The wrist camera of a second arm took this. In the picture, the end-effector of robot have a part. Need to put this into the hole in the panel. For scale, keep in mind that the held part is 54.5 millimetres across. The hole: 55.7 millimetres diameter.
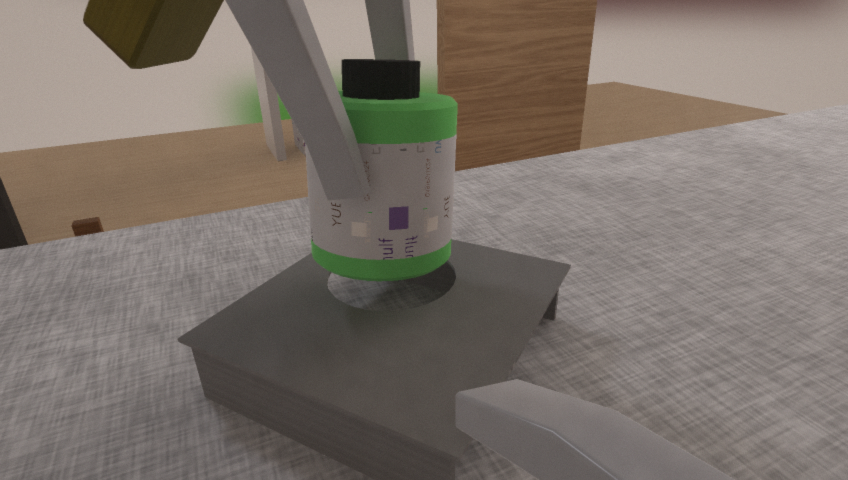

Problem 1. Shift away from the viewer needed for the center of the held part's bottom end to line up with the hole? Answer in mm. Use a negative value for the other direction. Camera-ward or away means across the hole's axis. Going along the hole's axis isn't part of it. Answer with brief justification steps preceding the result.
Bottom at (382,253), hole at (391,274)
Gap along the axis ≈ 16.9 mm
Pushed straight in, it lands at (384,290)
Its miss has a component of 14.9 px toward the viewer
Scale that way ≈ 1.21 px/mm
Offset = 14.9 / 1.21 = 12.3 mm
Final answer: 12.3
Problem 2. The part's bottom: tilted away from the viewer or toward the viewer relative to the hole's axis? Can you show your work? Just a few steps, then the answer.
Bottom at (382,253)
50 mm back along its center line: (381,125)
If it were straight, that would be at (373,128)
The difference has a component of 3.0 px away from the viewer
At about 0.67 px/mm, that's 3.0 / 0.67 = 4.5 mm
Its tail end leans asin(4.5 / 50) = 5° that way, so its bottom points toward the viewer
Final answer: Toward
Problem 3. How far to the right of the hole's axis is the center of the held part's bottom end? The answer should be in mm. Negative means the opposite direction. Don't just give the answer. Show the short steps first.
Bottom at (382,253), hole at (391,274)
Gap along the axis ≈ 16.9 mm
Pushed straight in, it lands at (384,290)
Its miss has a component of 8.2 px to the left
Scale that way ≈ 2.37 px/mm
Offset = 8.2 / 2.37 = 3.5 mm
Final answer: -3.5
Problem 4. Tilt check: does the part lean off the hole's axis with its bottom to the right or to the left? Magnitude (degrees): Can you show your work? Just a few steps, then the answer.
Bottom at (382,253)
50 mm back along its center line: (381,125)
If it were straight, that would be at (373,128)
The difference has a component of 7.6 px to the right
At about 2.81 px/mm, that's 7.6 / 2.81 = 2.7 mm
Its tail end leans asin(2.7 / 50) = 3° that way, so its bottom points to the left
Final answer: Left, 3 degrees
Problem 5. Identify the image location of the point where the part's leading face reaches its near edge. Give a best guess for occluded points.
(383,281)
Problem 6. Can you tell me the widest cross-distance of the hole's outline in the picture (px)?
129 px
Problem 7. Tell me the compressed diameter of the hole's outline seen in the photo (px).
65 px
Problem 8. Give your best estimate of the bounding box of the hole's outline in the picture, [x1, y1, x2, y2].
[327, 245, 455, 311]
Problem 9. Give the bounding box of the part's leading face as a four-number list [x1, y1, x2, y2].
[317, 232, 445, 281]
